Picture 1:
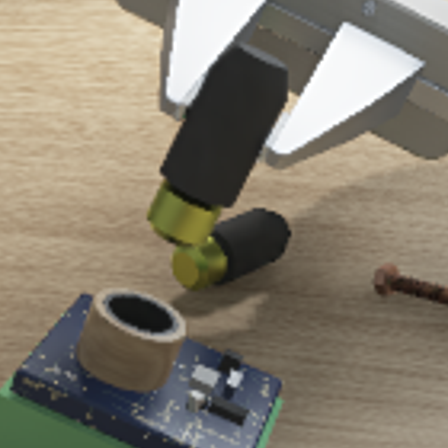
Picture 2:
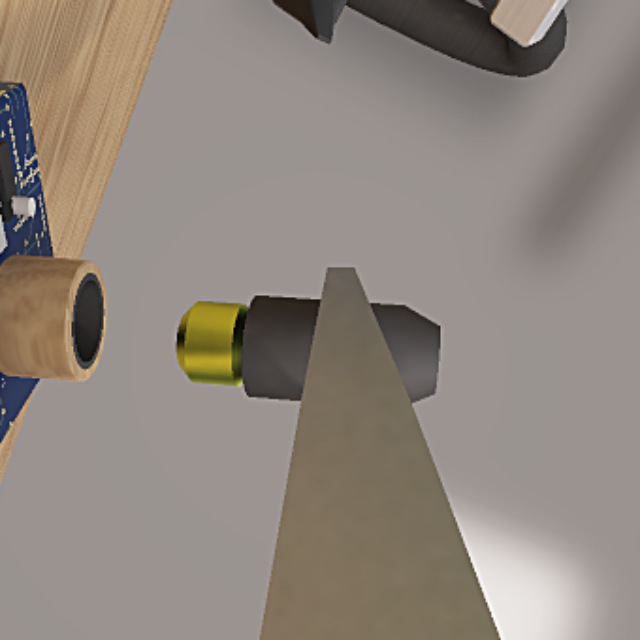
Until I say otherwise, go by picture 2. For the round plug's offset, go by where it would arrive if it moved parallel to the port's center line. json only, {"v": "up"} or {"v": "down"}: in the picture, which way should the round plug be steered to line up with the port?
{"v": "up"}

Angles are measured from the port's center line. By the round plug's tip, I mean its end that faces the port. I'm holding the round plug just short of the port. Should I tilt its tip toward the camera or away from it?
Toward the camera.

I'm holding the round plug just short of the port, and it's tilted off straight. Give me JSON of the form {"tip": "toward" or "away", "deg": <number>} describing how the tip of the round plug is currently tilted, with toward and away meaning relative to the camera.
{"tip": "away", "deg": 7.5}

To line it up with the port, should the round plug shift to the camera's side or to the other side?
the other side

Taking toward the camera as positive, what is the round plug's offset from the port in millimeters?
3.4 mm
